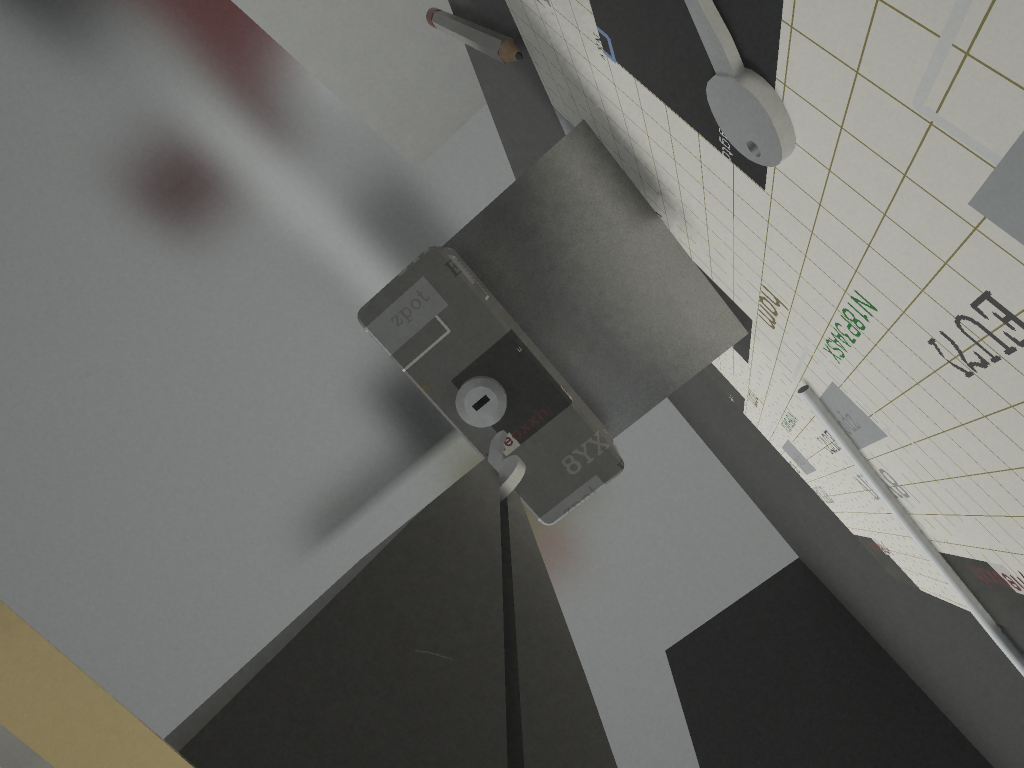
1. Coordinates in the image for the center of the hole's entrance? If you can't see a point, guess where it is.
(481, 403)

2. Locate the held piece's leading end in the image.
(499, 435)

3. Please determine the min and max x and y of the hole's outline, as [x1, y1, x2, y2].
[471, 394, 490, 411]

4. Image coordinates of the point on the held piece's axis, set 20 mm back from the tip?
(497, 455)

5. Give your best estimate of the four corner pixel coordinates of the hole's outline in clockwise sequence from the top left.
(471, 406), (485, 394), (490, 399), (476, 411)

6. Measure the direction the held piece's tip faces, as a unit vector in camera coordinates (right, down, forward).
[0.01, -0.22, 0.98]

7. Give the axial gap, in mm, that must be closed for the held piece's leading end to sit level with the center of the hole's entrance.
8 mm

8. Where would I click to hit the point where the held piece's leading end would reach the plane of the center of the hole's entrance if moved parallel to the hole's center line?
(500, 428)

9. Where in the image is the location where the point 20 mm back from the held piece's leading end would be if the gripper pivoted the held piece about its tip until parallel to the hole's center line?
(497, 455)

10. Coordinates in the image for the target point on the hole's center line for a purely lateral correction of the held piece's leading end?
(479, 408)

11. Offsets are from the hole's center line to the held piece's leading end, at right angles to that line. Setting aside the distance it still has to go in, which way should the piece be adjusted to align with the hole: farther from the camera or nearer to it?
Nearer

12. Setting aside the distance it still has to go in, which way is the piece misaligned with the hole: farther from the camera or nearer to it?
Farther
